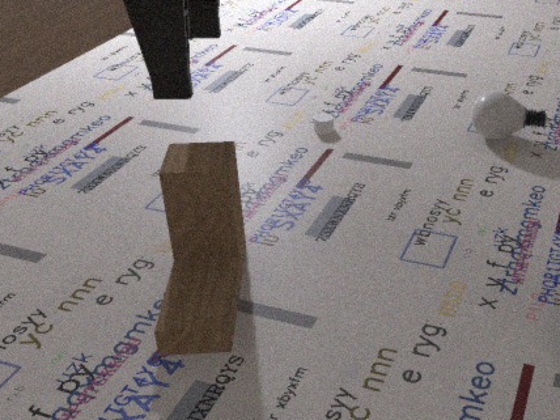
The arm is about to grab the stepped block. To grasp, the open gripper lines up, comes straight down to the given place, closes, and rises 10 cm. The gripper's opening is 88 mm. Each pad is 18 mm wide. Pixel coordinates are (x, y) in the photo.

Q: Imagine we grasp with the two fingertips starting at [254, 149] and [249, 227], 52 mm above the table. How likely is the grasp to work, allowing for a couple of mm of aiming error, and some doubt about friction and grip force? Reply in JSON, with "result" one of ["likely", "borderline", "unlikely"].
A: {"result": "borderline"}
